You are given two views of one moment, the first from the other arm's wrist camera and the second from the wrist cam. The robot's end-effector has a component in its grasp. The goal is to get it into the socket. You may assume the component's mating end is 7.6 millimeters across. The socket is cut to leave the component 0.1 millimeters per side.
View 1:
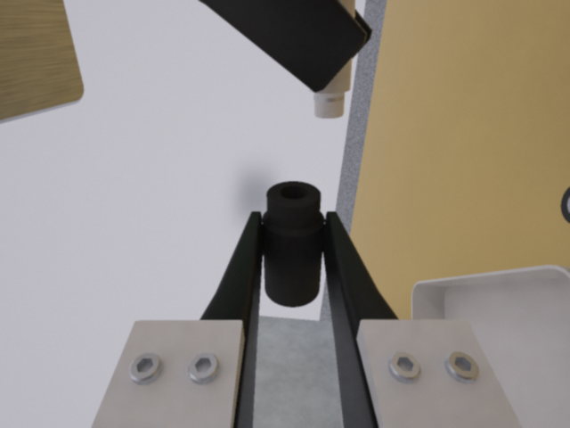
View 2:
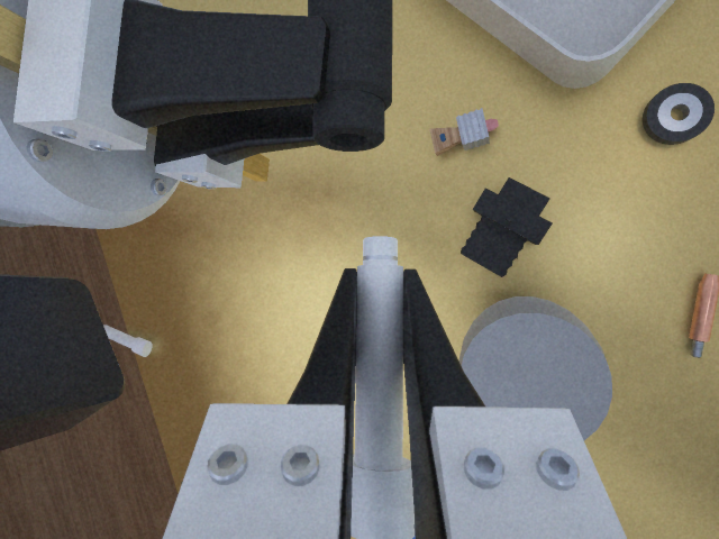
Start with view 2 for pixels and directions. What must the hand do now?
Swing the component's rear end 2 deg away from the camera, pivoting on its tip. Move the component 7.0 mm left and 6.8 mm toward the camera. Then push it straight in.
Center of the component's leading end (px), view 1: (328, 114)
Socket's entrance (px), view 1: (293, 192)
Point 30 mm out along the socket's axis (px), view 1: (295, 75)
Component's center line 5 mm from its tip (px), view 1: (329, 94)
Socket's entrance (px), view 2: (348, 140)
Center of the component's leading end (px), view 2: (380, 239)
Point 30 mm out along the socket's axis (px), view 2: (346, 283)
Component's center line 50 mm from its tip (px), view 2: (378, 474)
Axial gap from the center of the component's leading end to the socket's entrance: 19.8 mm
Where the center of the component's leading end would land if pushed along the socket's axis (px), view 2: (381, 151)
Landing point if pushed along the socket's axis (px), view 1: (323, 184)
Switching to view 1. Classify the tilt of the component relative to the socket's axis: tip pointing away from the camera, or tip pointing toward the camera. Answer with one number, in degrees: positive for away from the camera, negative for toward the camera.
-1
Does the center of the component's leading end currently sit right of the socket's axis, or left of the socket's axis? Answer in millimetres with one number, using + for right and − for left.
8.2
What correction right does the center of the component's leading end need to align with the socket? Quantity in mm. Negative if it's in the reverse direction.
-8.2
